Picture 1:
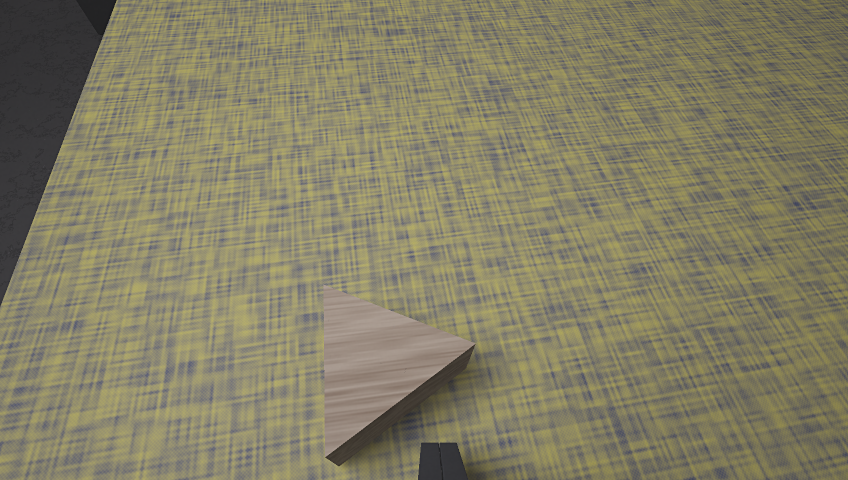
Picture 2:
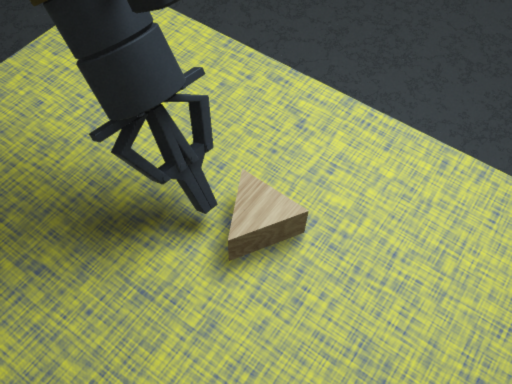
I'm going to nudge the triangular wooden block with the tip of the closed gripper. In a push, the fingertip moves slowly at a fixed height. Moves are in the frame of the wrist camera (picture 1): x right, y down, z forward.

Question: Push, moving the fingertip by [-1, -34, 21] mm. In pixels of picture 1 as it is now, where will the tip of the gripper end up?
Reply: [435, 351]

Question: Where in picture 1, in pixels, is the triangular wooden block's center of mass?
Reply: [378, 368]

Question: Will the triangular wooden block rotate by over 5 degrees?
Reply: Yes.

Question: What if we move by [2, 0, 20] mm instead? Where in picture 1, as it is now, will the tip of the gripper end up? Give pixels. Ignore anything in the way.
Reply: [440, 436]
